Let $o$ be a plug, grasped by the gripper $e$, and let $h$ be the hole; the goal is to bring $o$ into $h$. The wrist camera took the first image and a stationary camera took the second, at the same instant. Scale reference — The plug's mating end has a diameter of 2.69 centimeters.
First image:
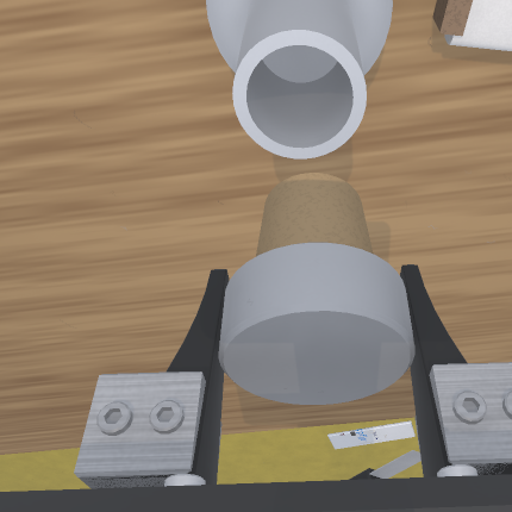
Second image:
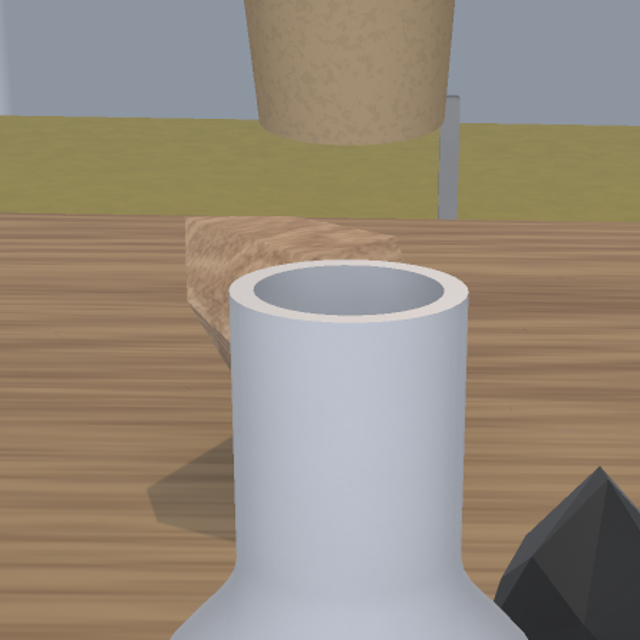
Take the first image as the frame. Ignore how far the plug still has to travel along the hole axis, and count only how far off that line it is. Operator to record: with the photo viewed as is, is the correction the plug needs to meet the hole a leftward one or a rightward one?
Leftward

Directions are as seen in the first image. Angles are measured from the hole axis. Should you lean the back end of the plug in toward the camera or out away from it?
toward

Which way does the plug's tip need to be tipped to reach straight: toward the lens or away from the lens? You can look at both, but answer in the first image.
Away from the lens, by 6.5°.

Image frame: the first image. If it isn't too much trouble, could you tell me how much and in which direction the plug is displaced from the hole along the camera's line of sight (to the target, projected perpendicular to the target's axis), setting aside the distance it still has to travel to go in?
15.2 mm away from the camera

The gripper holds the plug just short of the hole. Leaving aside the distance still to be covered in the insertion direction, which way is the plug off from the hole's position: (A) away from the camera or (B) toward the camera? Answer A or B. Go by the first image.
A
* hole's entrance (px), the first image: [300, 100]
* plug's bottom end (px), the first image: [313, 211]
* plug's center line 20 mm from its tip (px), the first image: [315, 275]
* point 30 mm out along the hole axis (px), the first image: [300, 164]
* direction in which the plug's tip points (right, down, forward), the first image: [-0.03, -0.79, 0.61]
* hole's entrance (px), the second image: [349, 288]
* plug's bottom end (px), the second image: [352, 119]
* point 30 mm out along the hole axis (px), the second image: [349, 76]
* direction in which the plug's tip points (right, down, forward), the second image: [-0.01, 0.89, 0.45]
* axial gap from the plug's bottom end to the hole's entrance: 26.7 mm
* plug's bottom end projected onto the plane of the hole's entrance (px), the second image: [351, 319]
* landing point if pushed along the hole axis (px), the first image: [311, 152]
